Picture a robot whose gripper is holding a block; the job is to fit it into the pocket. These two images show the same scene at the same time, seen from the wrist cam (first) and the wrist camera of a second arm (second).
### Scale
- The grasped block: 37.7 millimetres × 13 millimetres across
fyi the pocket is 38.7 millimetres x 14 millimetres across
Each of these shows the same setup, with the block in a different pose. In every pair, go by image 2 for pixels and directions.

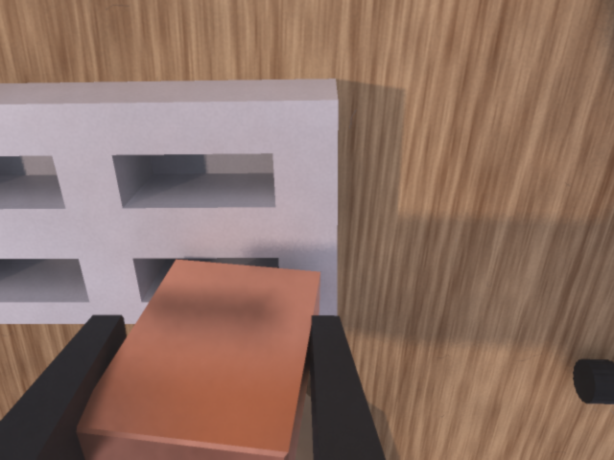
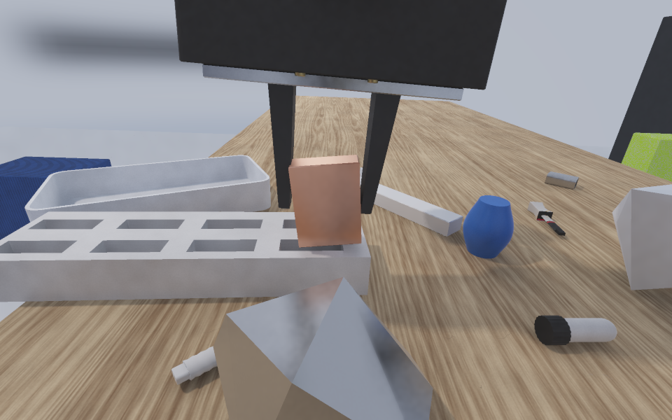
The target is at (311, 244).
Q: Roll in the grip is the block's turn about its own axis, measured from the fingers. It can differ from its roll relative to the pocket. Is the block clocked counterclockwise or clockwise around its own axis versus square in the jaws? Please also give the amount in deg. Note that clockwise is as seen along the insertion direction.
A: 0 degrees
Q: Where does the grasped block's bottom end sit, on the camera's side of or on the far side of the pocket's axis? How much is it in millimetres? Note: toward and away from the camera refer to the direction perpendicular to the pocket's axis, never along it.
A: far side, 1.1 mm
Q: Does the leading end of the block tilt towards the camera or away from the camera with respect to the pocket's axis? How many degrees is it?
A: away, 4 degrees
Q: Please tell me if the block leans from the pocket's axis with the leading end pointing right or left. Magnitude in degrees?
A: right, 5 degrees
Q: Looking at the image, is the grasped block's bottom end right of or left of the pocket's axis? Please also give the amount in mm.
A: right, 11.5 mm
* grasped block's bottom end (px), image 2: (330, 240)
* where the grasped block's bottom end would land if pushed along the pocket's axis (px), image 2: (330, 244)
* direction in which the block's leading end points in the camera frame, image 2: [0.06, 0.87, 0.48]

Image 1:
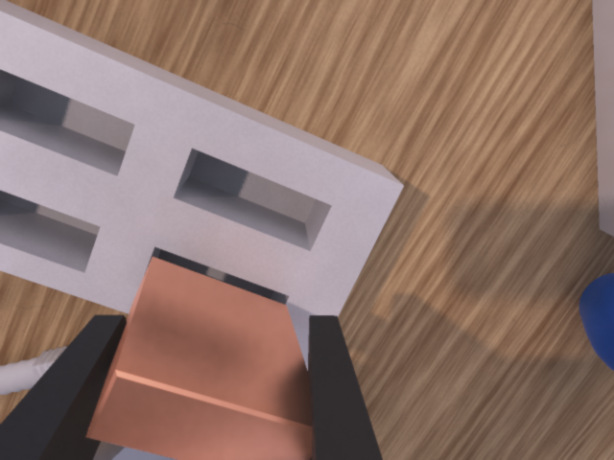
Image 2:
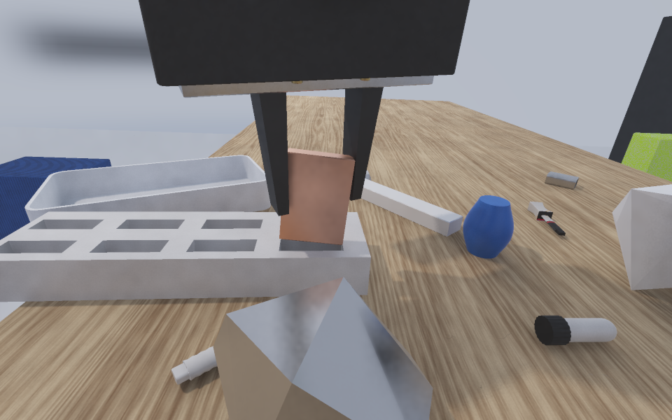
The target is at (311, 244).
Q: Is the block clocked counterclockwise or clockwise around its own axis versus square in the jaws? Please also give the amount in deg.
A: clockwise, 25 degrees
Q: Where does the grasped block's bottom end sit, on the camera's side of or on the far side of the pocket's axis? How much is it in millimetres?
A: 0.0 mm
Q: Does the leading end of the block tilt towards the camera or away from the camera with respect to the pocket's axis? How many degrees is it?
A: towards, 4 degrees
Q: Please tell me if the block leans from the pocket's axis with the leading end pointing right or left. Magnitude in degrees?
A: left, 6 degrees
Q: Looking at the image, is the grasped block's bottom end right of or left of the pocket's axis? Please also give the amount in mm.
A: 0.0 mm
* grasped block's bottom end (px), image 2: (311, 237)
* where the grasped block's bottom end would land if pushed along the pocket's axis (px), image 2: (311, 244)
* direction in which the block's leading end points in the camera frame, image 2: [-0.13, 0.93, 0.34]

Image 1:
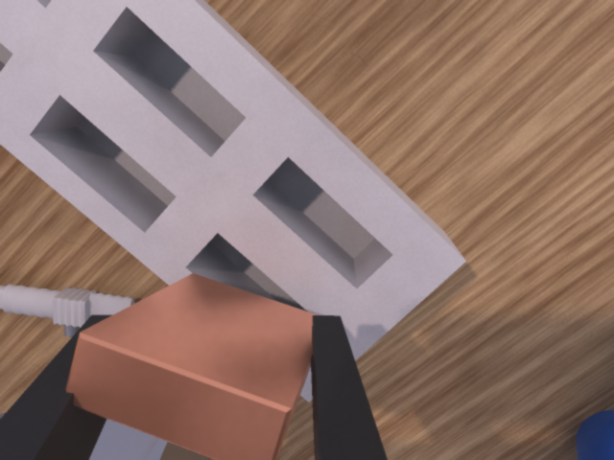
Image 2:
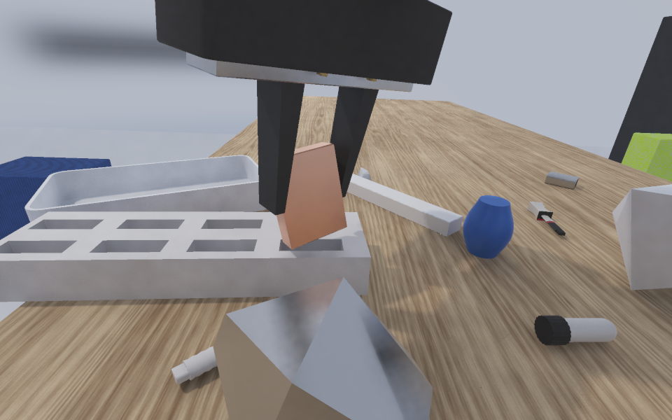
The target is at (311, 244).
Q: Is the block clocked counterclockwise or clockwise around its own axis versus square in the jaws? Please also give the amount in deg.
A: clockwise, 16 degrees
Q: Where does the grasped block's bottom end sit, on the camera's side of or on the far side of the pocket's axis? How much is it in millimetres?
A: camera's side, 1.5 mm
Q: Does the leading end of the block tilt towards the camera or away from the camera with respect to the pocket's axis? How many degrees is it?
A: towards, 4 degrees
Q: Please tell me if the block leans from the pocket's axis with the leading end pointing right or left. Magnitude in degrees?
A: right, 11 degrees
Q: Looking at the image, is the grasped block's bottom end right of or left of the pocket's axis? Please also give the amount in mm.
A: right, 2.5 mm
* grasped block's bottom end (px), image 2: (315, 235)
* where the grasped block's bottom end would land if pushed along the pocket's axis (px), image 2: (315, 246)
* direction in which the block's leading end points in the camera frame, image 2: [0.16, 0.92, 0.37]

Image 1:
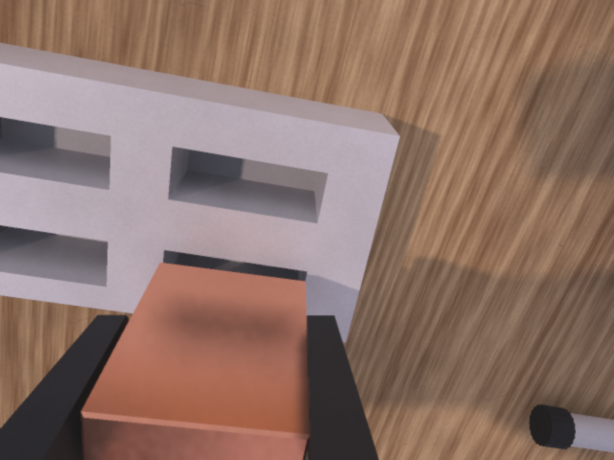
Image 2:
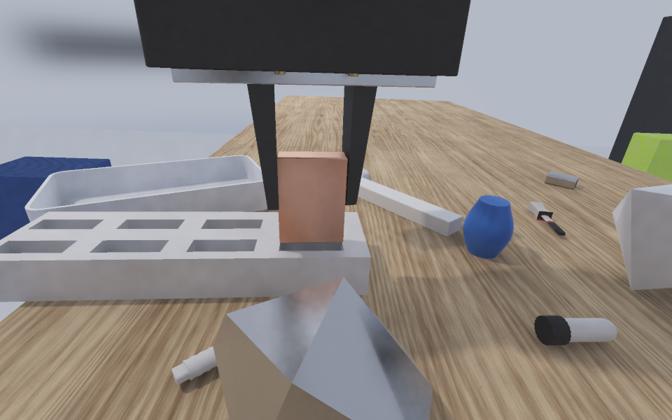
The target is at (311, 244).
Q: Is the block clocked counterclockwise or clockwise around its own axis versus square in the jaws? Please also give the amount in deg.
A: clockwise, 8 degrees
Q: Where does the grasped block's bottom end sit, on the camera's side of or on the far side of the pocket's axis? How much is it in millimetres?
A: far side, 0.1 mm
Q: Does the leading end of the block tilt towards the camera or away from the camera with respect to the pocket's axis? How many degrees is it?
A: 0 degrees
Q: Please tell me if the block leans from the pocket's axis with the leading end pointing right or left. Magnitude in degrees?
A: 0 degrees
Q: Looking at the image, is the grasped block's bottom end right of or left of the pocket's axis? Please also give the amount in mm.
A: 0.0 mm
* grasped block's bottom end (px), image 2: (311, 237)
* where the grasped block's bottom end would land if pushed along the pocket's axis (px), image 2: (311, 244)
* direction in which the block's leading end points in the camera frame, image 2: [-0.04, 0.91, 0.42]

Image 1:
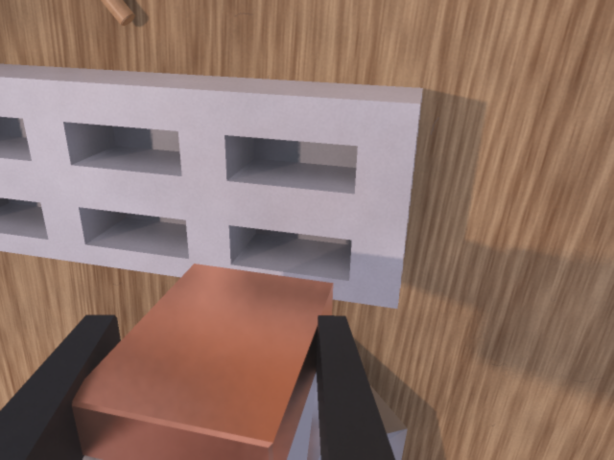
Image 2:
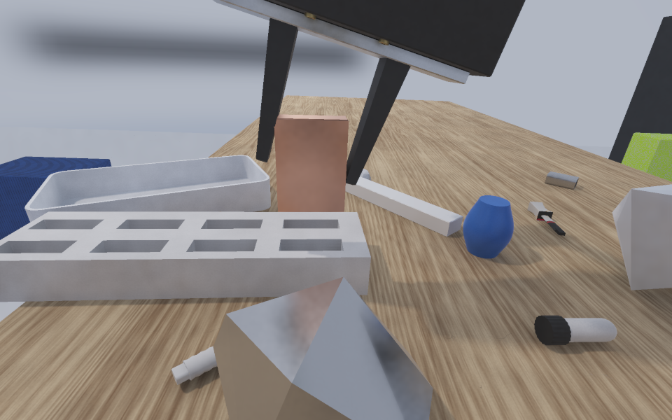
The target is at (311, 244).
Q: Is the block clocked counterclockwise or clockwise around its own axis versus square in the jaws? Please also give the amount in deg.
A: 0 degrees
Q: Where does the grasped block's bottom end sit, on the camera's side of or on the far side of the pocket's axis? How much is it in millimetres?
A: far side, 0.4 mm
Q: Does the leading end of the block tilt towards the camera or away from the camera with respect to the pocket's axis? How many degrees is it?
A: 0 degrees
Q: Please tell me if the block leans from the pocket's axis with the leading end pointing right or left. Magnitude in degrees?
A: 0 degrees
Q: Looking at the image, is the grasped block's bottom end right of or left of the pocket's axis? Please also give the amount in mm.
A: left, 0.2 mm
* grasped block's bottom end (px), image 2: (311, 207)
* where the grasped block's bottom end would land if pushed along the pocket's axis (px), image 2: (311, 244)
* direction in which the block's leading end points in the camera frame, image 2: [-0.03, 0.91, 0.42]

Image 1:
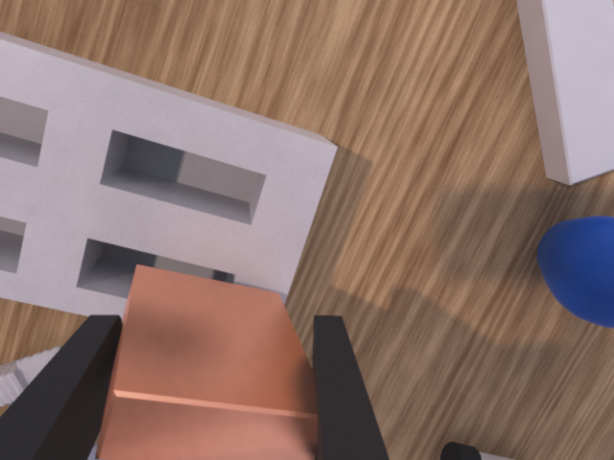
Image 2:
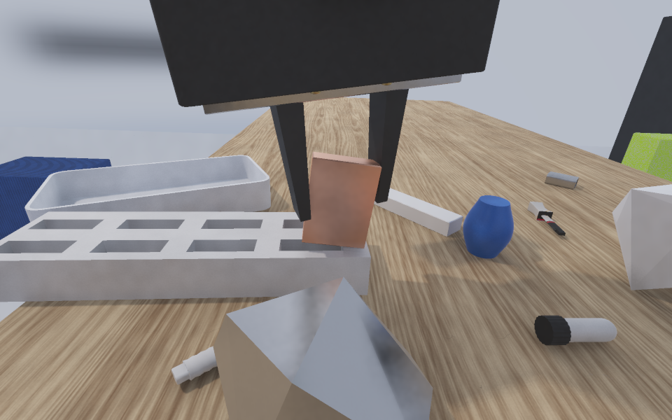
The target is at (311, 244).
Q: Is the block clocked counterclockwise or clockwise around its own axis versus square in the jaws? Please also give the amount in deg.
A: clockwise, 18 degrees
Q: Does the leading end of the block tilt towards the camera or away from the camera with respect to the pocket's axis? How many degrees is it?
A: towards, 1 degree
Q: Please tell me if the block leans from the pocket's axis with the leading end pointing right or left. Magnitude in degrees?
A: left, 7 degrees
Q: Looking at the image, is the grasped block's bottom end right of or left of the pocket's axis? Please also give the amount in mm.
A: right, 13.0 mm
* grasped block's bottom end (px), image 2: (332, 240)
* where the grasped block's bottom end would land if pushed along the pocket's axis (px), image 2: (332, 245)
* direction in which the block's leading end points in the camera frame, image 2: [-0.15, 0.90, 0.40]
